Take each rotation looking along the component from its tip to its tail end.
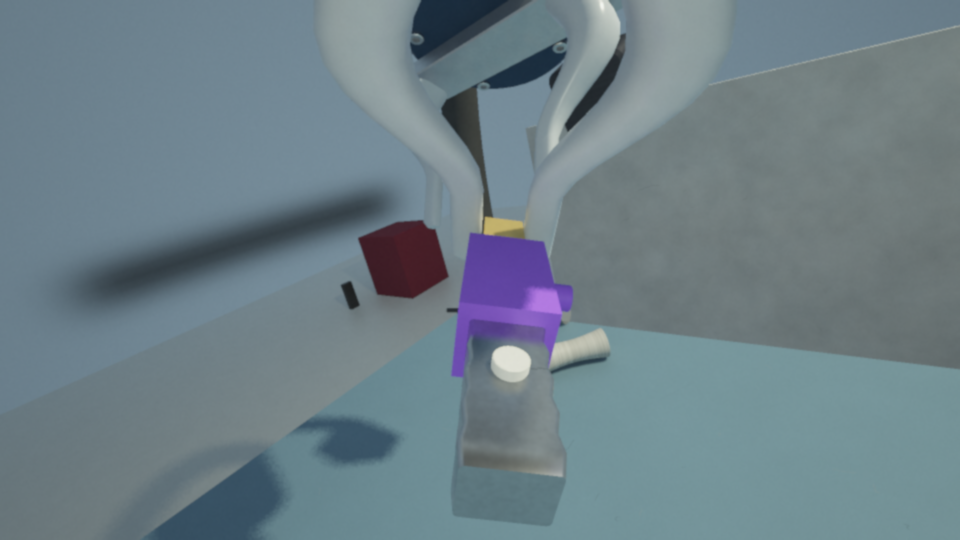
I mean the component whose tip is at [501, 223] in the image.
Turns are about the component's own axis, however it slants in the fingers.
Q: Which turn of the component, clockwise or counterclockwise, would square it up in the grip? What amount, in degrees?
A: 5° clockwise
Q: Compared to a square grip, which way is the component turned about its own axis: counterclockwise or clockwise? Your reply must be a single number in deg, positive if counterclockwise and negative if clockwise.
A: 5
